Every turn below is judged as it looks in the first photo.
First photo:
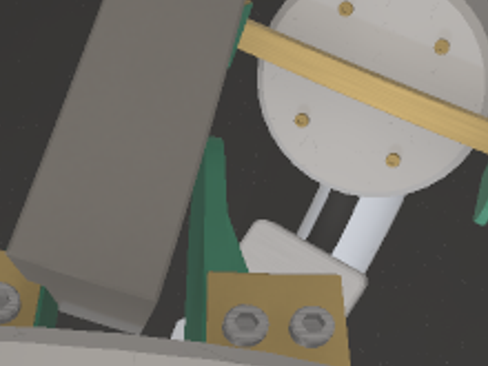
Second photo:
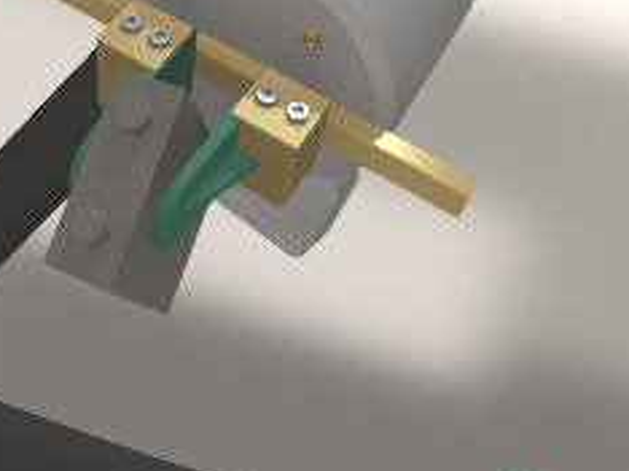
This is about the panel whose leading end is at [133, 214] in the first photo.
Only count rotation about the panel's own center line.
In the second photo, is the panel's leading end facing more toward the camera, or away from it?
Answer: Toward
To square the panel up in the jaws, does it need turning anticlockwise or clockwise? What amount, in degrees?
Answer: 12 degrees anticlockwise
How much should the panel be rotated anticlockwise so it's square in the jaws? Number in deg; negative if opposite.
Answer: +12
